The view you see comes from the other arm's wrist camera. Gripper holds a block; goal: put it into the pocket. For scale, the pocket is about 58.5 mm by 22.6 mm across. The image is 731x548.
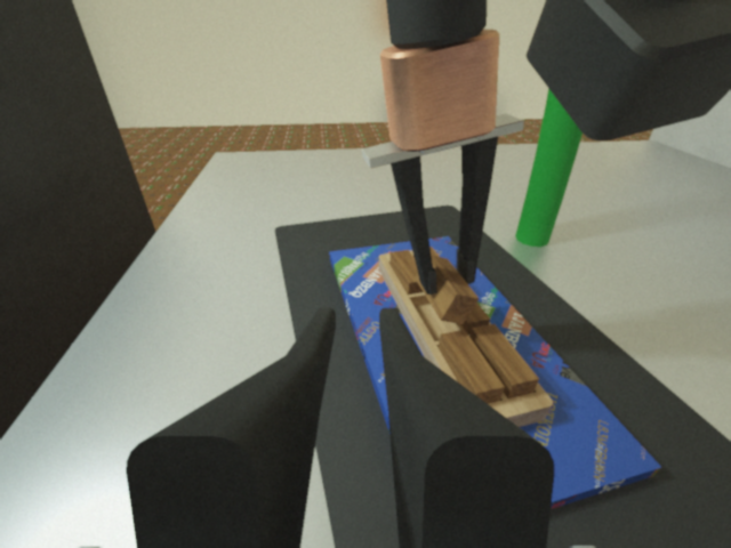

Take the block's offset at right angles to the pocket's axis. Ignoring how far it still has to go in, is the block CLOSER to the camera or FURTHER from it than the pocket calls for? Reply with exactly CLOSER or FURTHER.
CLOSER
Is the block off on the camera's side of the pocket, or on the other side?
the camera's side
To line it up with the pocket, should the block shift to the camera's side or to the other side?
the other side
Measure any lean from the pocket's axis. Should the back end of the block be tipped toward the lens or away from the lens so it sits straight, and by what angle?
Toward the lens, 11°
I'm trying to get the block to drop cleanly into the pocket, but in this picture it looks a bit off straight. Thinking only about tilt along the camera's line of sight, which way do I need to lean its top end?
Toward the camera
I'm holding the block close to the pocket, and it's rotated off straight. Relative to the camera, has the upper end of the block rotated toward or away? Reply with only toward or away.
away
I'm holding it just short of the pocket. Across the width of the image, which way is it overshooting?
To the right.
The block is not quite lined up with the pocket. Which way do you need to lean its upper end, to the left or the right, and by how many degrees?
To the left, 19°
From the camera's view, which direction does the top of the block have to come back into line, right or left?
Left
